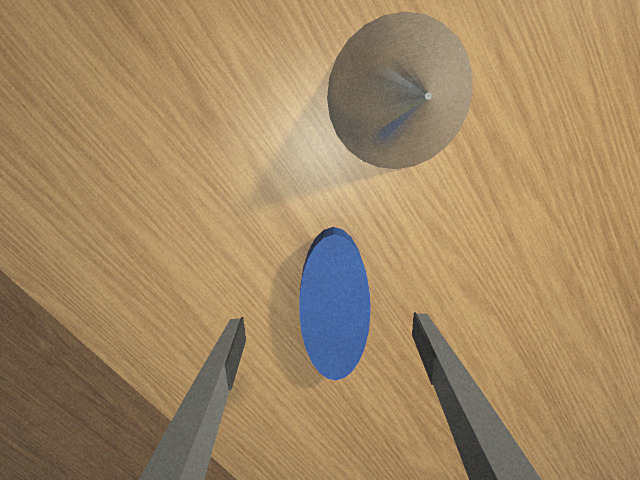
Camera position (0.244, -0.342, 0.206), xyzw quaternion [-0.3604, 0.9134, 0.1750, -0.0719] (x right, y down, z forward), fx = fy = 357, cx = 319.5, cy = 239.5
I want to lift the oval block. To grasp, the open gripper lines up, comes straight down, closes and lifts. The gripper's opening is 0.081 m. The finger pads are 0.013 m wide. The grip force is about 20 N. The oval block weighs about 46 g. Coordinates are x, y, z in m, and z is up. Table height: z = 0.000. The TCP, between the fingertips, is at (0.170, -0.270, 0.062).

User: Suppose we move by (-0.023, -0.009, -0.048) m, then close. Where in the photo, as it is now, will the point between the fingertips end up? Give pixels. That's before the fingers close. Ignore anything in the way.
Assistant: (363, 292)

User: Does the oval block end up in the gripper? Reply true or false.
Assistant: false

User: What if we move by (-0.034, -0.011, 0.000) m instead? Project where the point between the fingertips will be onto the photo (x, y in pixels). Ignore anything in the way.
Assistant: (392, 351)

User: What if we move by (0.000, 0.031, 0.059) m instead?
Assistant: (273, 479)
